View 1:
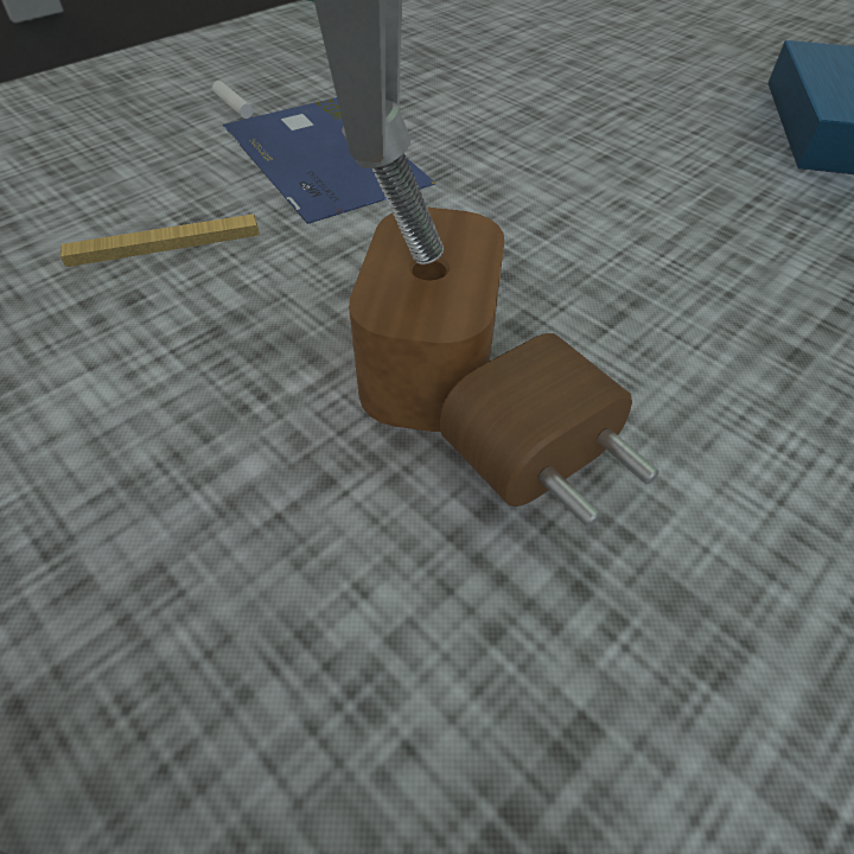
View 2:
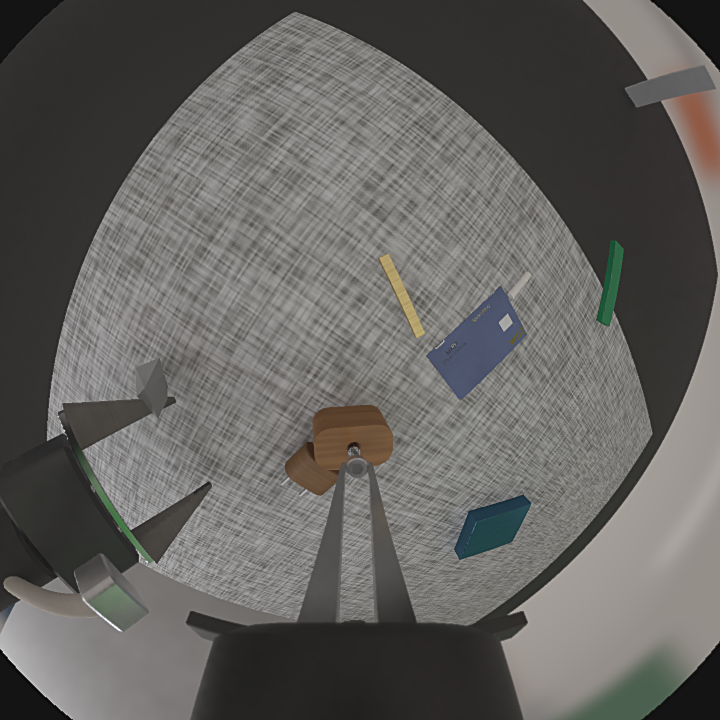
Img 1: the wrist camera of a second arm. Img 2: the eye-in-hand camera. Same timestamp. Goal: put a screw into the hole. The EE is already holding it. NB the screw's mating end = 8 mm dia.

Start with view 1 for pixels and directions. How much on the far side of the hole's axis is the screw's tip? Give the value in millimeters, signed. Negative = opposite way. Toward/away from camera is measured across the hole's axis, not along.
-1.0

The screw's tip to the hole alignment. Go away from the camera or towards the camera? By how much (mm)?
1.0 mm away

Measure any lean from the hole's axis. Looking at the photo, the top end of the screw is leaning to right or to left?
left

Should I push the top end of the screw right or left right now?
Right

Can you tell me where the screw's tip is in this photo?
(429, 254)

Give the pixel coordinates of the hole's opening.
(429, 267)

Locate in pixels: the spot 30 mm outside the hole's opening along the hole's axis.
(430, 151)

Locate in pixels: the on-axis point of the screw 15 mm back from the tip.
(406, 203)

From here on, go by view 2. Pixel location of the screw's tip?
(353, 452)

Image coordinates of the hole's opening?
(354, 448)

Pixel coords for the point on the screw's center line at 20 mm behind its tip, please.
(355, 460)

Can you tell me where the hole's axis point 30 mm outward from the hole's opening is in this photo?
(362, 475)

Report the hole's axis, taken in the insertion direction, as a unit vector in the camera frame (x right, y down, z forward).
[-0.17, -0.27, 0.95]

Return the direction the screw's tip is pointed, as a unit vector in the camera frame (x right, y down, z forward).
[-0.06, 0.07, 1.00]

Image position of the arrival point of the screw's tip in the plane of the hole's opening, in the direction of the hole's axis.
(352, 448)

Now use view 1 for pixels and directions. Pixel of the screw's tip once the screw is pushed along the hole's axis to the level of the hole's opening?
(428, 269)
